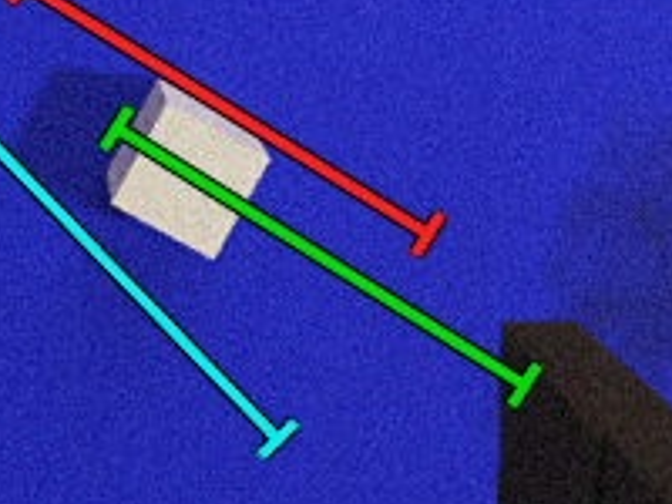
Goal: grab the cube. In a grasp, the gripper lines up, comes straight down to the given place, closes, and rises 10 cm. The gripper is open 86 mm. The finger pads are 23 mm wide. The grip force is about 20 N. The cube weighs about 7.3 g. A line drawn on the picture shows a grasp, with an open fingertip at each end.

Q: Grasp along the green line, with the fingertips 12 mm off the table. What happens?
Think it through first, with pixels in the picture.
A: Open fingertips: [116, 128] and [524, 385]
Way in: clear.
The fingers overlap it by 9 mm from their tips.
Width at the pads: 19 mm
Once gripped, the pads press on it head-on.
Weight: about 7.3 g
Center of mass: [185, 165], 0 mm horizontally from the middle of where it's gripped
The pads can hold that.
Answer: It's held firmly, and lifts cleanly.
